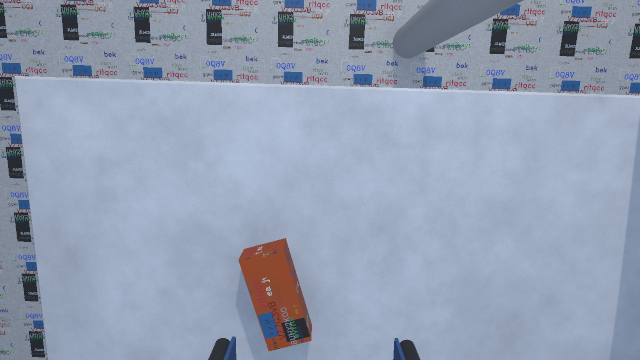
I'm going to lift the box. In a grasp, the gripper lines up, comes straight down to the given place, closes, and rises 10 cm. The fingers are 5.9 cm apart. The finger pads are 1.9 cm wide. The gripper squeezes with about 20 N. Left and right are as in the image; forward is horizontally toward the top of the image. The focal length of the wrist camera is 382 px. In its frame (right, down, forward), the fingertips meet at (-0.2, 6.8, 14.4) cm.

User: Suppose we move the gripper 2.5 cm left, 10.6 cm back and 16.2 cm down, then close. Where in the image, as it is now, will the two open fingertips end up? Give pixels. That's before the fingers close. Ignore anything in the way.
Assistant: (252, 346) and (322, 347)

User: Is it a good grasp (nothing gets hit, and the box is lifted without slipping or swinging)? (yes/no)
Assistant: no
